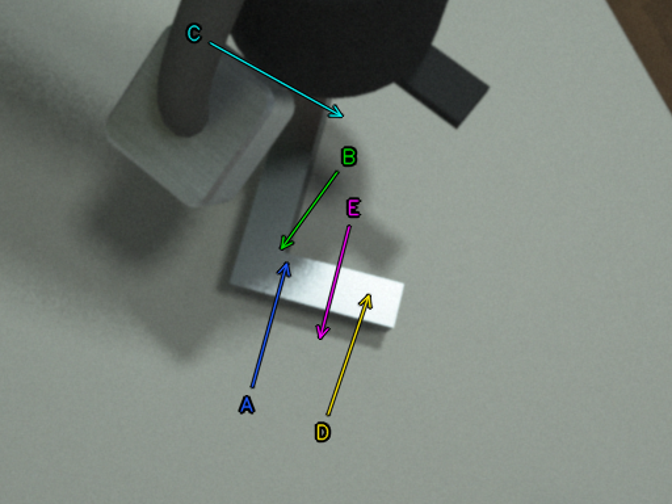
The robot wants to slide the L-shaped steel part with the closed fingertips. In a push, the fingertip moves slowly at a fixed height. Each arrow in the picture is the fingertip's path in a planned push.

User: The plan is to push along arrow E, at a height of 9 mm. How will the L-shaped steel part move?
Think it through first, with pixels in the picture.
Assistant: The push goes from [349, 226] to [320, 337].
In the picture, it goes mostly down.
The center of mass is at [302, 216].
The push's line passes right of the center of mass.
Pushing down, right of the center of mass, turns it clockwise.
Answer: It slides, and turns clockwise by about 20° (seen from above).
